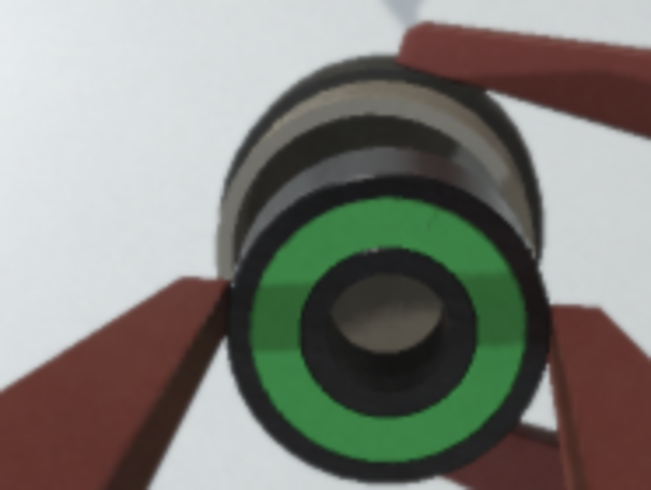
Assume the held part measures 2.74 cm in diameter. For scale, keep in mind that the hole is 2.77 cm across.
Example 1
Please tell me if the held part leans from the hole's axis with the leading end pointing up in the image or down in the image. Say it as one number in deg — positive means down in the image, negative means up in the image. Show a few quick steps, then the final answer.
Leading end at [386, 297]
10 mm back along its center line: [388, 329]
If it were straight, that would be at [380, 326]
The difference has a component of 2.8 px down in the image
At about 11.42 px/mm, that's 2.8 / 11.42 = 0.2 mm
Its rear end leans asin(0.2 / 10) = 1° that way, so its leading end points up in the image
Final answer: -1
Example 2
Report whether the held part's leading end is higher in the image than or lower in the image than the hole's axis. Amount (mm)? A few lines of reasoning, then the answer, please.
Leading end at [386, 297], hole at [374, 257]
Gap along the axis ≈ 11.7 mm
Pushed straight in, it lands at [391, 267]
Its miss has a component of 10.4 px down in the image
Scale that way ≈ 10.07 px/mm
Offset = 10.4 / 10.07 = 1.0 mm
Final answer: lower, 1.0 mm
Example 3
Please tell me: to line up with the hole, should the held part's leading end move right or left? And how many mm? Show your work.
Leading end at [386, 297], hole at [374, 257]
Gap along the axis ≈ 11.7 mm
Pushed straight in, it lands at [391, 267]
Its miss has a component of 17.4 px right
Scale that way ≈ 10.32 px/mm
Offset = 17.4 / 10.32 = 1.7 mm
Final answer: left, 1.7 mm
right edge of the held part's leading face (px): [537, 296]
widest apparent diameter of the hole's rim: 286 px
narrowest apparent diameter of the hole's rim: 277 px
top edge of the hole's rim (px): [374, 114]
